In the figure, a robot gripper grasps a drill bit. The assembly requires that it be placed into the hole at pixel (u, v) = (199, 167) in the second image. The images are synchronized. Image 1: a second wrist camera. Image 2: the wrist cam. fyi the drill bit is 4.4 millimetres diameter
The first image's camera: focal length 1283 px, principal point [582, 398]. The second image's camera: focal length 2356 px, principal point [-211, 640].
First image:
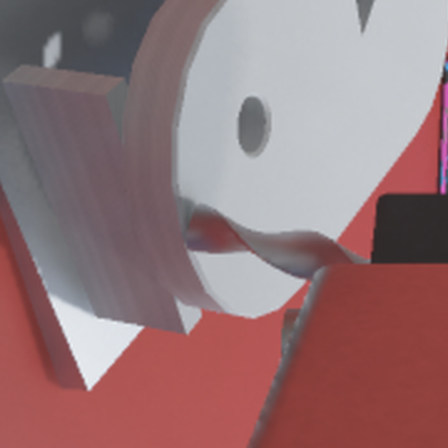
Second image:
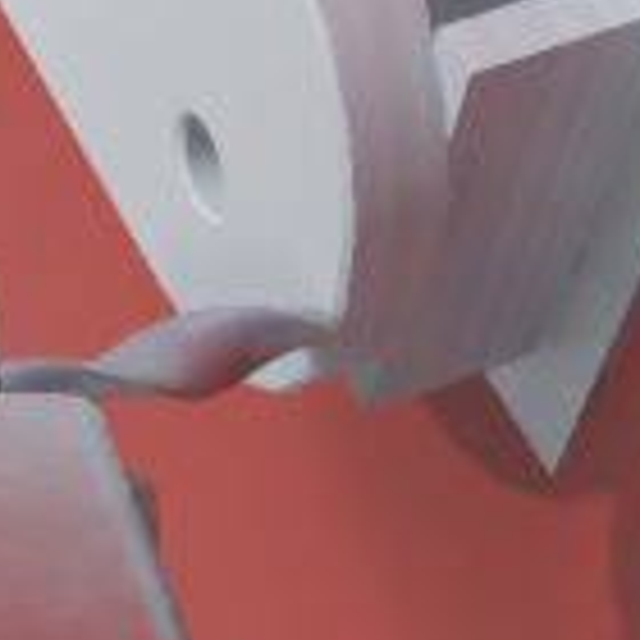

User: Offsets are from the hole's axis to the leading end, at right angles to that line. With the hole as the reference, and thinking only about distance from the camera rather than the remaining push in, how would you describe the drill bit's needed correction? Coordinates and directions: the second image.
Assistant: Further from the camera

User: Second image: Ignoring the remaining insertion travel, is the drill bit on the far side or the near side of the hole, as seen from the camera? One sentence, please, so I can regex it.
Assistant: It is on the near side.

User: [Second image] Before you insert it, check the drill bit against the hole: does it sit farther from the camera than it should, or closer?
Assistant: Closer

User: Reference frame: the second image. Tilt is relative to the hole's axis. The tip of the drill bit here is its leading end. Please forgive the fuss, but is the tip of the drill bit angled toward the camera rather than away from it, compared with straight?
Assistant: No

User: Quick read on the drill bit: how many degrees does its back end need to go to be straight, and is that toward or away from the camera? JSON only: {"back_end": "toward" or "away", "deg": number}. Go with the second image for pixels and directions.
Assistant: {"back_end": "away", "deg": 5.1}

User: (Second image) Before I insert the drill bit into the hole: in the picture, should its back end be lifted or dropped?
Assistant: Dropped

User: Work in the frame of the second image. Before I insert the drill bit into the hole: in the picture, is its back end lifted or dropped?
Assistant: Lifted

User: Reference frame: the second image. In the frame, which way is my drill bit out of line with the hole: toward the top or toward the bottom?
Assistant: bottom

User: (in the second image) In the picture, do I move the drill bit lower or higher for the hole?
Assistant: Move it higher in the picture.
